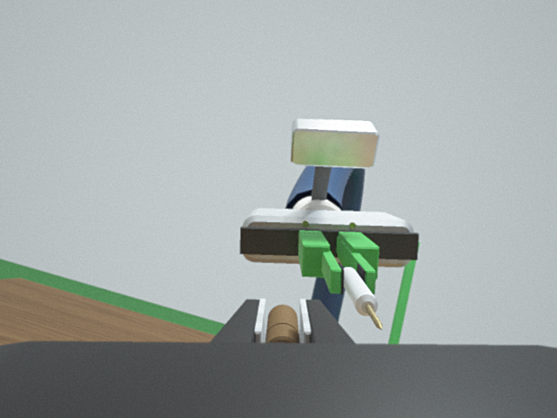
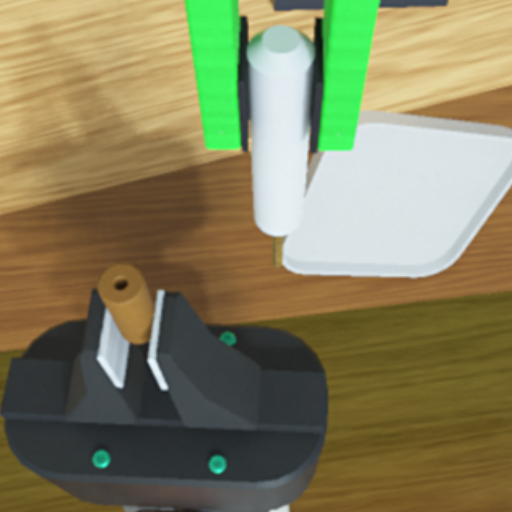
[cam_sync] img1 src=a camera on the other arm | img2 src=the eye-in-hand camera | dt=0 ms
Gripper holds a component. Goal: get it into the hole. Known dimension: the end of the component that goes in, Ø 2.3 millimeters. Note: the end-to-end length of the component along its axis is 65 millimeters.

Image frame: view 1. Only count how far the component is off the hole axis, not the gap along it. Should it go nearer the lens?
Yes
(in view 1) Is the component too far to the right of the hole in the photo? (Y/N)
Y
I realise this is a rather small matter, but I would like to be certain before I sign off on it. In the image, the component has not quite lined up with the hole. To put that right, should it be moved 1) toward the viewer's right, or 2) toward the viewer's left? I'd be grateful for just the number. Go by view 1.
2
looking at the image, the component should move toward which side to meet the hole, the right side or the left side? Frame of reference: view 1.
the left side
